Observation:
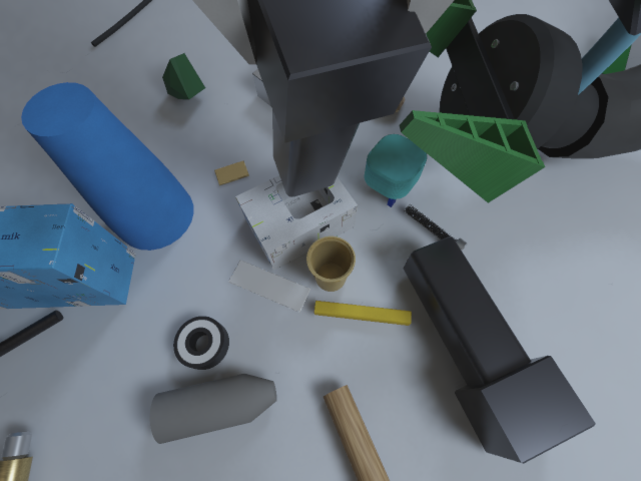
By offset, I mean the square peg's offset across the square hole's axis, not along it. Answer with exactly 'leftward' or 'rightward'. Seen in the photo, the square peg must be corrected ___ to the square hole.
leftward
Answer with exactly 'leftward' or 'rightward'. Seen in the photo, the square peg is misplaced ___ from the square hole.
rightward
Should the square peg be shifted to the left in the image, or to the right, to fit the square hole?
It should be shifted to the left.
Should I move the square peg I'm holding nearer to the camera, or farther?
I should move it farther.
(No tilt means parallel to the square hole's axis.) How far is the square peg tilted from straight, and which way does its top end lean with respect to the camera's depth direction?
12 degrees, top end toward the camera
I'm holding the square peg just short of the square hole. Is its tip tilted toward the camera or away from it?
Away from the camera.
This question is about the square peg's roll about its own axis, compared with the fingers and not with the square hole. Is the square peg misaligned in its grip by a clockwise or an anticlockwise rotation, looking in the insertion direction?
Anticlockwise
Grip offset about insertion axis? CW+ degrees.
-20°
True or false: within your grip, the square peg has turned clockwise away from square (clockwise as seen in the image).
False
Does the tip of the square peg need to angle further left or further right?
Further right
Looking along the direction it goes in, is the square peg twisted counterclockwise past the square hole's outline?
No.
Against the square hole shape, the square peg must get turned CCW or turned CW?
CCW
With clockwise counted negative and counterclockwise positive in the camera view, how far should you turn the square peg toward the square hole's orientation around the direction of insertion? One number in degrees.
+10°
